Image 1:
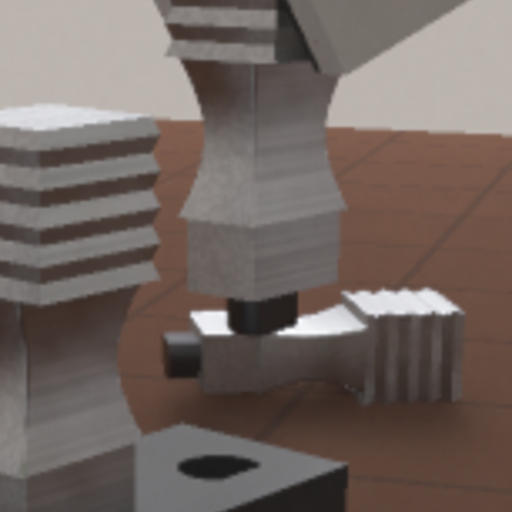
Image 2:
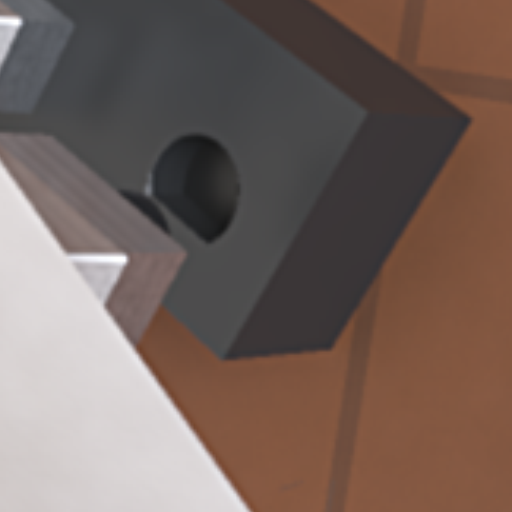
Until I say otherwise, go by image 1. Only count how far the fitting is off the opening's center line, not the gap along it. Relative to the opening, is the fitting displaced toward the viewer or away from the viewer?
Away from the viewer
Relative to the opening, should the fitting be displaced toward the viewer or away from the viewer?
Toward the viewer
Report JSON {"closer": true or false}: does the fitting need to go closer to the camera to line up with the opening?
{"closer": true}
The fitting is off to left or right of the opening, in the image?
Right
